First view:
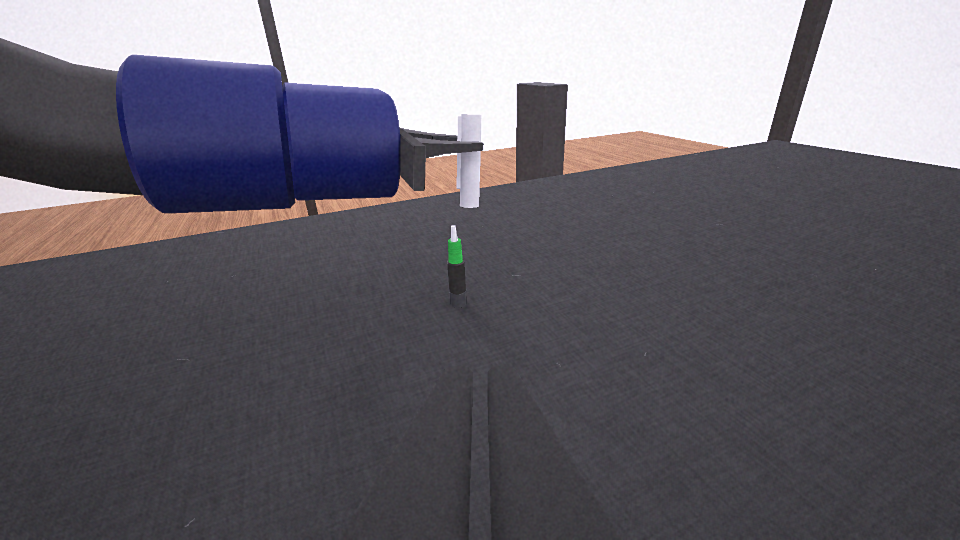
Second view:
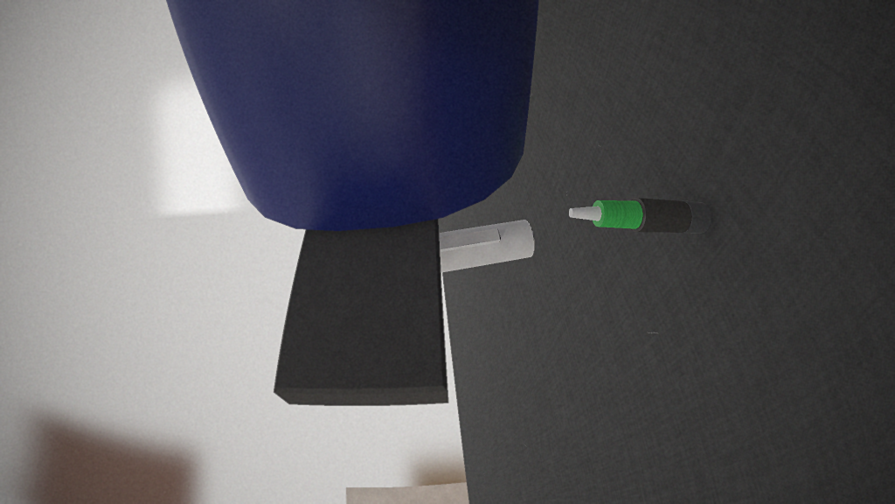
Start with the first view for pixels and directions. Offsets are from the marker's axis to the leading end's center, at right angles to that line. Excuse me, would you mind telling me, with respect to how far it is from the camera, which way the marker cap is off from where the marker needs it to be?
Too far from the camera
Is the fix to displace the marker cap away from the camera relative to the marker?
No
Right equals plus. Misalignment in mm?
12 mm
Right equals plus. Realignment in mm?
-12 mm
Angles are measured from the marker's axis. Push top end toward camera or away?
toward
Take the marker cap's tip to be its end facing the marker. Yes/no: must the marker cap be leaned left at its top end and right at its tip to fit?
yes
